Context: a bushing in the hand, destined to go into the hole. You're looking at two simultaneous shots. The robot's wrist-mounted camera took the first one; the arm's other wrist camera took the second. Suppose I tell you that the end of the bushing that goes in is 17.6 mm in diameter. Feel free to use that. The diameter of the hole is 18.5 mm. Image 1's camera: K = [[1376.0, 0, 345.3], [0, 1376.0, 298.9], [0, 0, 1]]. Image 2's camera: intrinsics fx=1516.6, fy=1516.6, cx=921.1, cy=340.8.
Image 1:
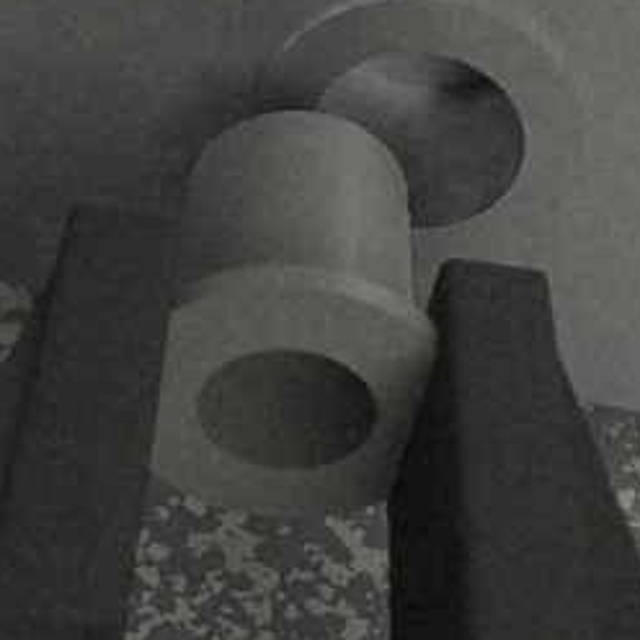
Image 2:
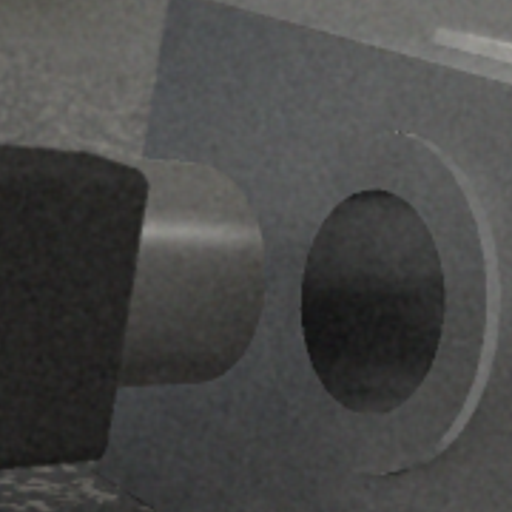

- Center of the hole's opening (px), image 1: [416, 144]
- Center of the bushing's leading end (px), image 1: [298, 200]
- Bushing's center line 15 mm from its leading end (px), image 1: [291, 333]
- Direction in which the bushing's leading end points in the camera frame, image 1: [0.01, -0.69, 0.72]
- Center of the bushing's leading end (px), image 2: [191, 273]
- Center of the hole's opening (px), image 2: [369, 302]
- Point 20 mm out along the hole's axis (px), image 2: [130, 294]
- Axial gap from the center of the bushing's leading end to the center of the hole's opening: 10.2 mm
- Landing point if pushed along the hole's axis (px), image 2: [304, 278]
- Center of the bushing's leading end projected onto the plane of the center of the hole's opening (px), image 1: [313, 126]
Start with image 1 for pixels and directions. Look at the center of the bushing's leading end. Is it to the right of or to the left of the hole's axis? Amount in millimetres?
9.0 mm left
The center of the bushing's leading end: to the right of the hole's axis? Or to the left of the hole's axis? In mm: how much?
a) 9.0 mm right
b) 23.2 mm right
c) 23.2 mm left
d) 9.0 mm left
d
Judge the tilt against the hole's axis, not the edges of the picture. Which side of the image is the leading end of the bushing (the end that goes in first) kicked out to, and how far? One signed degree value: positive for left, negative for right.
5°
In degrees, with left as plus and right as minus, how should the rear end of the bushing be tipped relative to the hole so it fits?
+5°
